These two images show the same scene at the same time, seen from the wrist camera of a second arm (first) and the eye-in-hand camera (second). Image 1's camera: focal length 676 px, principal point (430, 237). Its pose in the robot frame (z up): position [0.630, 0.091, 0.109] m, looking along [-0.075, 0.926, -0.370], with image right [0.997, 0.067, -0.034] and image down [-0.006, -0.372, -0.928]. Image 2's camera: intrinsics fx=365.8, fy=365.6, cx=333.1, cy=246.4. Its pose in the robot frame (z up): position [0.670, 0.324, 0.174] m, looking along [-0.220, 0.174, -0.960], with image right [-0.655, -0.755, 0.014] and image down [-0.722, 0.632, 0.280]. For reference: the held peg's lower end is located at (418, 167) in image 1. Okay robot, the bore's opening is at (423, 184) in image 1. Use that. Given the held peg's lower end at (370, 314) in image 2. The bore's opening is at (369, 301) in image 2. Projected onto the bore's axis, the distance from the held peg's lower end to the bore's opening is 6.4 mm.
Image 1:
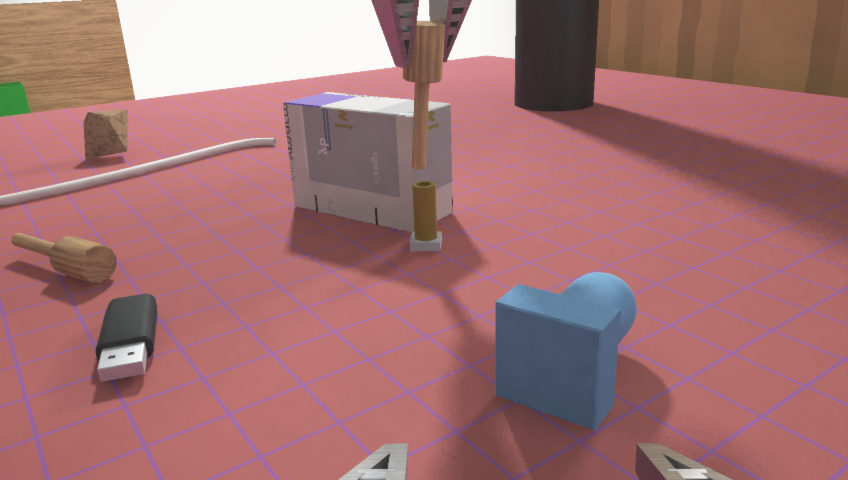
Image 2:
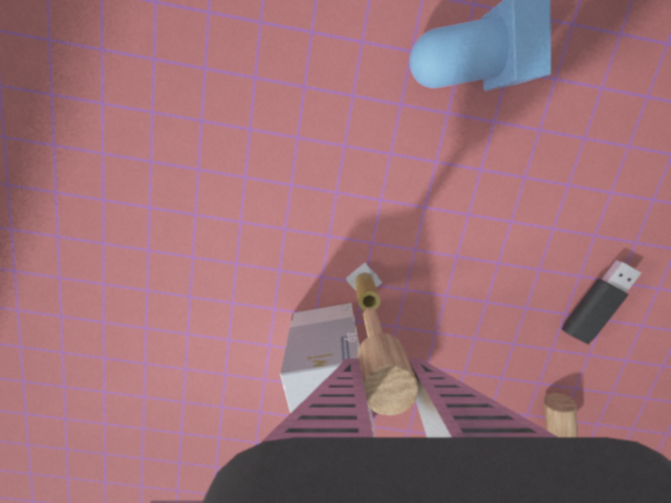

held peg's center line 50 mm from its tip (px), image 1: (423, 42)
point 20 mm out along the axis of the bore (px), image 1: (422, 136)
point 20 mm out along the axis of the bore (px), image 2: (374, 323)
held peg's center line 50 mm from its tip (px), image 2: (387, 377)
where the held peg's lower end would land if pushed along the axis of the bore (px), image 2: (368, 307)
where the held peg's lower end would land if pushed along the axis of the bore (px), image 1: (419, 182)
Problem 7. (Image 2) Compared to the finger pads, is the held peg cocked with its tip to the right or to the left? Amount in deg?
0 deg
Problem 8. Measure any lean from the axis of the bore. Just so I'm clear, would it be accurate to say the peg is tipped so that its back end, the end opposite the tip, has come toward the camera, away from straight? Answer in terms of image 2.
Yes
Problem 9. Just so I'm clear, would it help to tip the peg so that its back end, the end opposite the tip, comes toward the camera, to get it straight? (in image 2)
No
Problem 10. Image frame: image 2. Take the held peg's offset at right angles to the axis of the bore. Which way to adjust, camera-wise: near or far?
Near.
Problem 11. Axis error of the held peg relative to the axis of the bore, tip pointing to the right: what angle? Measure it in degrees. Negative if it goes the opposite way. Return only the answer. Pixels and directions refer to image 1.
-5
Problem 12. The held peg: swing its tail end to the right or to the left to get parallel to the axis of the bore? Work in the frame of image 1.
left
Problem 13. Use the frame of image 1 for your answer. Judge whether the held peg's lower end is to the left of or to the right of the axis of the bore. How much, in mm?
left, 1.9 mm
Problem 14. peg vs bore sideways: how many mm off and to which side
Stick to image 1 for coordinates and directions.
1.9 mm, left
